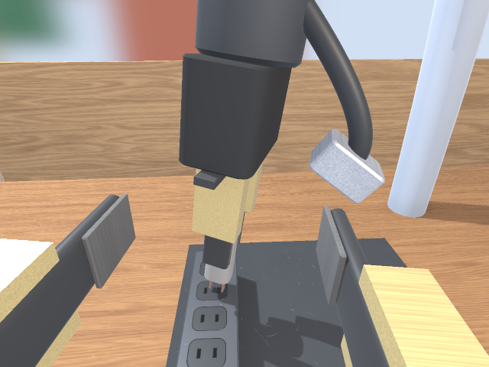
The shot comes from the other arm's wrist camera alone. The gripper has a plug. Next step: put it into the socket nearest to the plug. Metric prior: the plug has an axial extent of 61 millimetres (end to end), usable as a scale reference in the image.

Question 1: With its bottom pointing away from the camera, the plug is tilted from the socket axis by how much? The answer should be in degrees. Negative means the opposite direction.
-4.4

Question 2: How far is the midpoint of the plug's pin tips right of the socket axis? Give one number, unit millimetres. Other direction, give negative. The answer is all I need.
5

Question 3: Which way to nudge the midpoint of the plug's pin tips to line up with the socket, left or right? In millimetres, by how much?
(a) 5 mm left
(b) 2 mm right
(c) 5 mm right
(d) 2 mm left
a

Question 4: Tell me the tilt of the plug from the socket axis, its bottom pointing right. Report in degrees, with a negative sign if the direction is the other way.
-8.8

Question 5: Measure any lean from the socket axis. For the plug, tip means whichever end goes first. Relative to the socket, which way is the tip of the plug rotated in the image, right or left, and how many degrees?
Left, 8.8 degrees

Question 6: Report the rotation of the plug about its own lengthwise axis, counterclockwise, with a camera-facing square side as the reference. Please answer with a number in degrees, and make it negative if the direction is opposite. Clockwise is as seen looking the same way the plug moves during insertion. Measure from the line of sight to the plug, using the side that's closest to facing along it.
-15.9

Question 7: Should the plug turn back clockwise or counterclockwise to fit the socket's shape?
counterclockwise

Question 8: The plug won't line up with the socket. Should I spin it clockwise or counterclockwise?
Spin it 18.3° counterclockwise.

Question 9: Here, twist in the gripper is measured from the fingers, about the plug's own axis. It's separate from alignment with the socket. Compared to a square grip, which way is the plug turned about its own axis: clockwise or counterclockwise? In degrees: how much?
Clockwise, 0.3 deg
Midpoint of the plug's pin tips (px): (216, 288)
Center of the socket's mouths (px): (212, 290)
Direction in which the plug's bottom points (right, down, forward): [-0.14, 0.92, 0.36]
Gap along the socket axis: 3 mm
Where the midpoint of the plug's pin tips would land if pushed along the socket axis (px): (216, 290)
